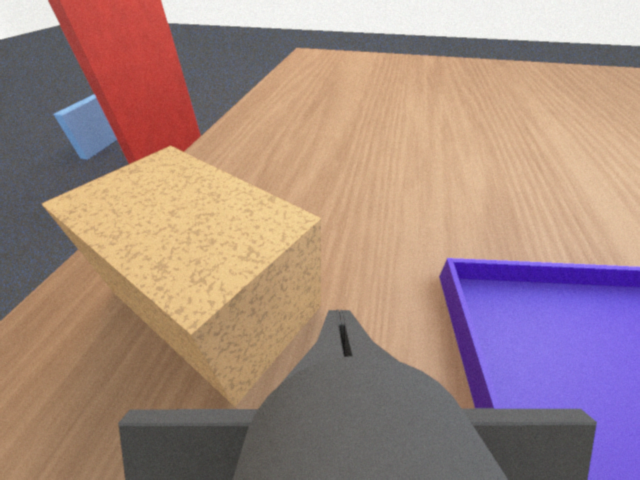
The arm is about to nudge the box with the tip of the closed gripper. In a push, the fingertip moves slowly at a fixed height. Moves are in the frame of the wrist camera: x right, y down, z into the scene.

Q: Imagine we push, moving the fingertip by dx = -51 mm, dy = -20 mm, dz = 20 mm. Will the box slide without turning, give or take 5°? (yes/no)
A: yes
